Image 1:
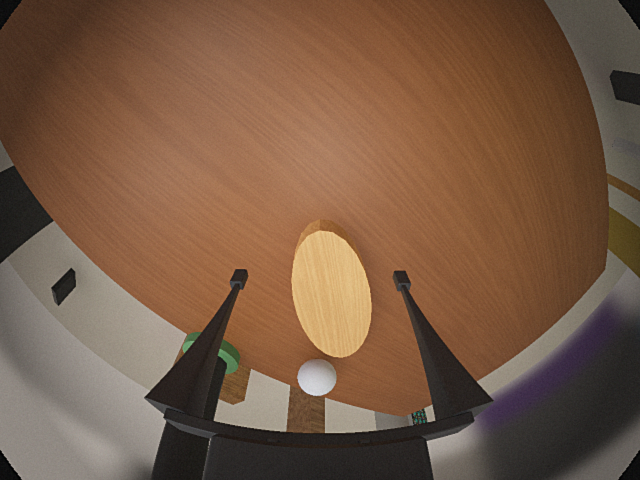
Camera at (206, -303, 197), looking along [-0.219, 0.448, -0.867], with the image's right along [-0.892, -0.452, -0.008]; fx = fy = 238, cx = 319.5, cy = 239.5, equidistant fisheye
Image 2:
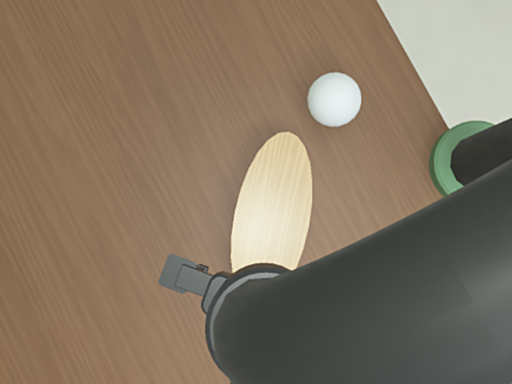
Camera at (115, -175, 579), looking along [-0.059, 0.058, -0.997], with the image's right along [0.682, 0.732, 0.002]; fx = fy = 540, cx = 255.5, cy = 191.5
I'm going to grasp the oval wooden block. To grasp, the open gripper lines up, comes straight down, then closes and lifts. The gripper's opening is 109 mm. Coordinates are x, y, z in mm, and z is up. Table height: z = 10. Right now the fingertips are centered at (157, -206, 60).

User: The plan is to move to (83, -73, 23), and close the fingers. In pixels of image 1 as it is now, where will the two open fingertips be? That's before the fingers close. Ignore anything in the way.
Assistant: (282, 348) and (367, 348)

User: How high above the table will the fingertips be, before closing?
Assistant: 13 mm

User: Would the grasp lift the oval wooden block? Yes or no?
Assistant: No

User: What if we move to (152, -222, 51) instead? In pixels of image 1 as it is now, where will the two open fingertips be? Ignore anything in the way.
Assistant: (263, 253) and (407, 254)

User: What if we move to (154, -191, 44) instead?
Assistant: (251, 275) and (381, 276)

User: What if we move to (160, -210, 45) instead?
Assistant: (251, 256) and (388, 257)

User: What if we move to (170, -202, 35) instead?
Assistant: (240, 251) and (370, 253)
